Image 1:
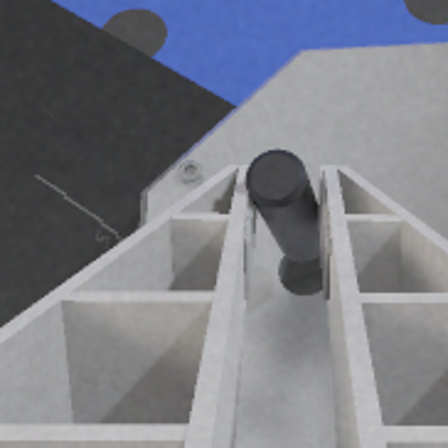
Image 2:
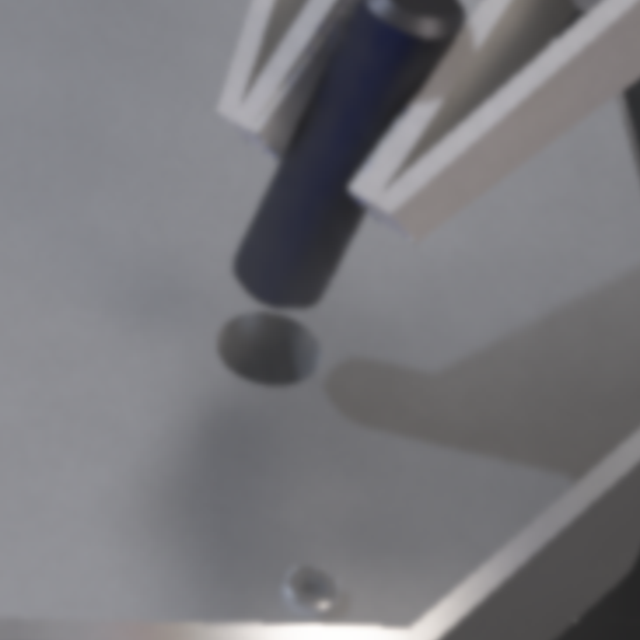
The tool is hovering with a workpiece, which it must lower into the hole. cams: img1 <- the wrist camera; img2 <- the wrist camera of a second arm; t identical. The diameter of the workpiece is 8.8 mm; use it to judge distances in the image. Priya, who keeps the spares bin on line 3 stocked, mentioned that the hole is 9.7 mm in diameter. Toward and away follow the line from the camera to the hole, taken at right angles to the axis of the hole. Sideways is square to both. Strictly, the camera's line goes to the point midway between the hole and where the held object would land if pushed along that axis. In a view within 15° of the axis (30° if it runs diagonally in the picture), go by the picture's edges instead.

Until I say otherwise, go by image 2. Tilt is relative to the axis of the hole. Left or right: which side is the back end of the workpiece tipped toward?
Right

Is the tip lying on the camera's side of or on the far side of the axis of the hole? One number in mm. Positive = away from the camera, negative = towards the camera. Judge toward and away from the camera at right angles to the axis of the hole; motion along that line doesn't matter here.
-1.7

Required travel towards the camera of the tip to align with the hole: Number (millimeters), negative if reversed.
-1.7
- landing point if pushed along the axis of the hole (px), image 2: (253, 358)

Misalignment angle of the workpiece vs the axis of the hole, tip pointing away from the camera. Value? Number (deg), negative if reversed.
-5.5

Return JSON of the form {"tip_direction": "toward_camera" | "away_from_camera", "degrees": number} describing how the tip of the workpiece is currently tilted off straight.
{"tip_direction": "toward_camera", "degrees": 5.5}
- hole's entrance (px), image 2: (268, 348)
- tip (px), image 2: (274, 284)
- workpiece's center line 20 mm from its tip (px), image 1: (287, 203)
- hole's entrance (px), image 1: (305, 270)
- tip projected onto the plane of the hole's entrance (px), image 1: (305, 260)
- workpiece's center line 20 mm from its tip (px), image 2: (360, 112)
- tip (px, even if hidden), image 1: (303, 238)
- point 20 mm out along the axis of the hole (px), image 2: (314, 189)
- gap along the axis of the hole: 9.6 mm
